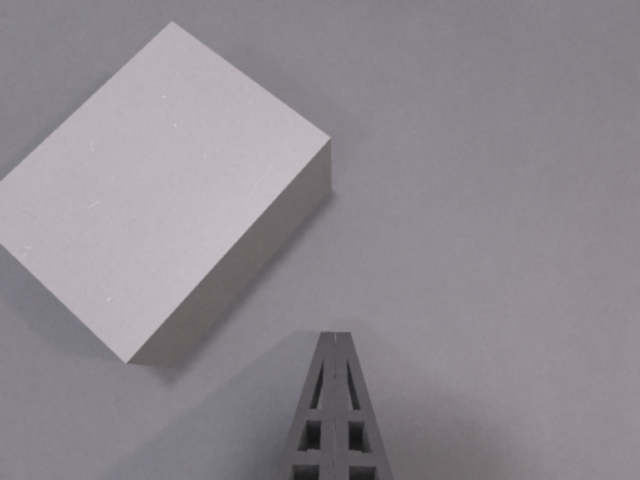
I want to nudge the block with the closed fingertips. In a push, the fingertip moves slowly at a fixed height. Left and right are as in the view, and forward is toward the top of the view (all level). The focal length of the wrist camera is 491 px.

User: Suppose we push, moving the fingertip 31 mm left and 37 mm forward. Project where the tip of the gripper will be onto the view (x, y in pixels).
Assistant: [206, 184]

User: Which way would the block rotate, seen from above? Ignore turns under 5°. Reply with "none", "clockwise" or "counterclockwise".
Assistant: counterclockwise

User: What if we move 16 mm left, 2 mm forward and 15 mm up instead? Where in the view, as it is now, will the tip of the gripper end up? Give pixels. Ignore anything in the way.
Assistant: [253, 320]

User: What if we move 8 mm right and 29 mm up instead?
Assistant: [387, 322]
